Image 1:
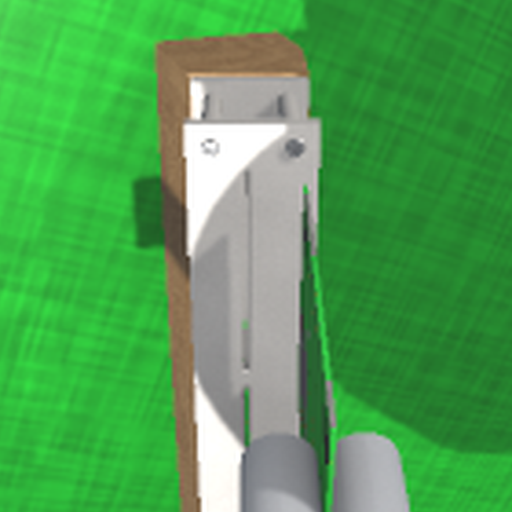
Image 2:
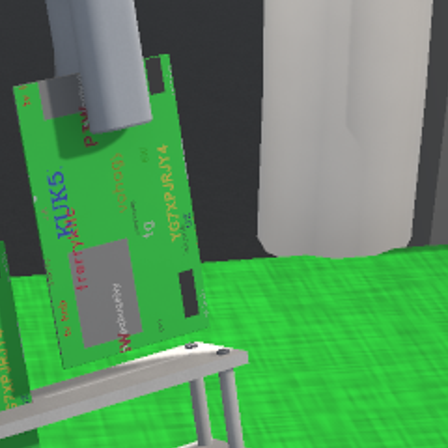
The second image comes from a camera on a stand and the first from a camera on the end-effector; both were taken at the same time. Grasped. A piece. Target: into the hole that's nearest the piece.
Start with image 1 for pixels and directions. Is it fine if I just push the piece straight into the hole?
No. Shift the piece 12.9 mm left. Then push it straight in.
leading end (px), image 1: [302, 293]
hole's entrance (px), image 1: [245, 277]
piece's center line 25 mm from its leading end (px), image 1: [307, 352]
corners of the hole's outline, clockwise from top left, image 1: [242, 176], [247, 176], [248, 367], [244, 367]
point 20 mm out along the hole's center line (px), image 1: [247, 320]
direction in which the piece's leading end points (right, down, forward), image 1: [0.00, -0.58, 0.82]
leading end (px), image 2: [138, 348]
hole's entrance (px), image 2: [119, 375]
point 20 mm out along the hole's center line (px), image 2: [109, 315]
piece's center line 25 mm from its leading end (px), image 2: [125, 270]
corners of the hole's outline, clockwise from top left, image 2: [48, 395], [185, 354], [187, 355], [50, 396]
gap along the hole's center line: 10.2 mm
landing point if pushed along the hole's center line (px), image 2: [142, 379]
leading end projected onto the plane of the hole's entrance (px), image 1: [299, 272]
